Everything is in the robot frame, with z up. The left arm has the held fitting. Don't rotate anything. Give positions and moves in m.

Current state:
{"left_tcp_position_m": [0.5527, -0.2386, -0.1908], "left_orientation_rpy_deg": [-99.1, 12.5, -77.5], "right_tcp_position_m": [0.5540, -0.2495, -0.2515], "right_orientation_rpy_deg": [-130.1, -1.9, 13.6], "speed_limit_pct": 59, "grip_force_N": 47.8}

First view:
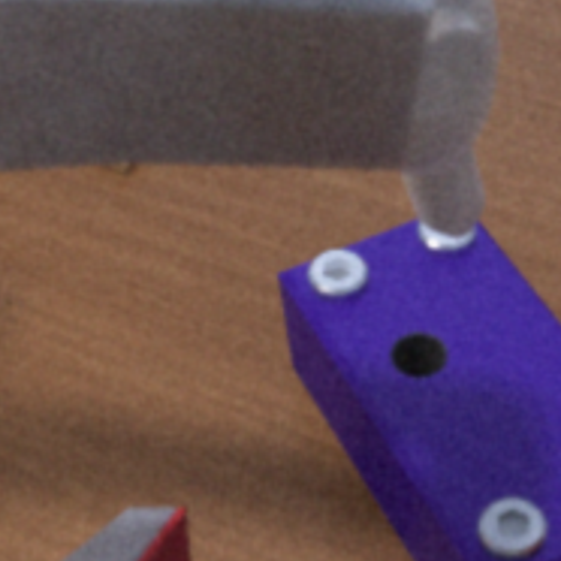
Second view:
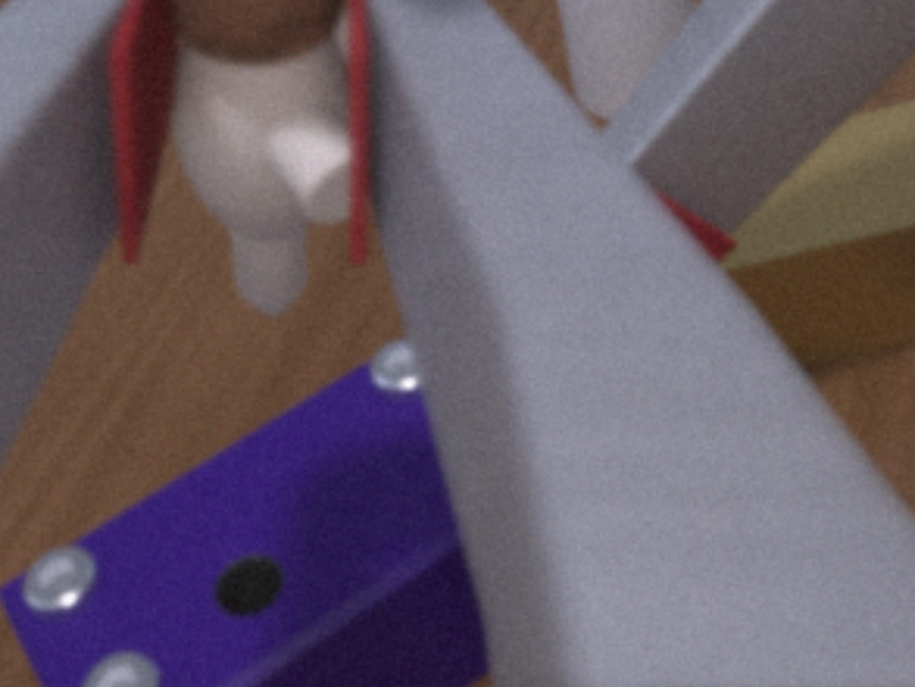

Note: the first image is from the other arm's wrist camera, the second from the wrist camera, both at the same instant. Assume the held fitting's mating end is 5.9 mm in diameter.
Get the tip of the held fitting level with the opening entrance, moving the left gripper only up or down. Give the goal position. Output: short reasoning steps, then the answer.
Now at [0.5527, -0.2386, -0.1908]
Move by [0.0000, 0.0000, -0.0287]
x: 0.5527 + 0.0000 = 0.5527
y: -0.2386 + 0.0000 = -0.2386
z: -0.1908 - 0.0287 = -0.2195
Answer: [0.5527, -0.2386, -0.2195]
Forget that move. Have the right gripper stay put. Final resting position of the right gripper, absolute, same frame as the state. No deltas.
[0.5540, -0.2495, -0.2515]
